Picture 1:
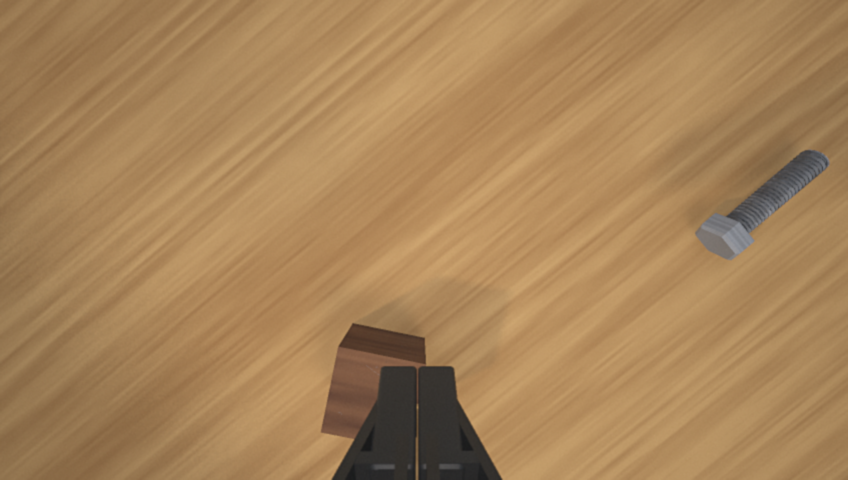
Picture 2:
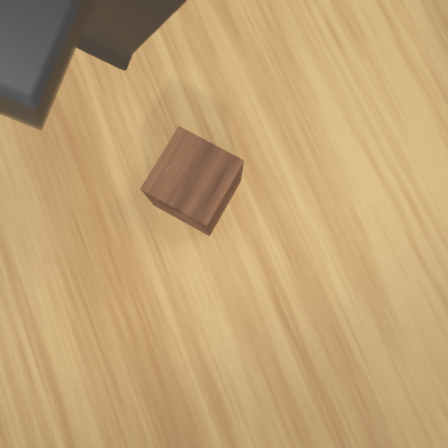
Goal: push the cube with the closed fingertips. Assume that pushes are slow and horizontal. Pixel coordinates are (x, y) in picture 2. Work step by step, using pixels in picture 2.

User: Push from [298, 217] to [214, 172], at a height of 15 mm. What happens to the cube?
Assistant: Center of mass: [195, 184]
Looking along the push, its line passes 11 mm right of the center of mass.
Pushing on the right turns it counterclockwise.
Answer: It slides, and turns counterclockwise by about 30° (seen from above).
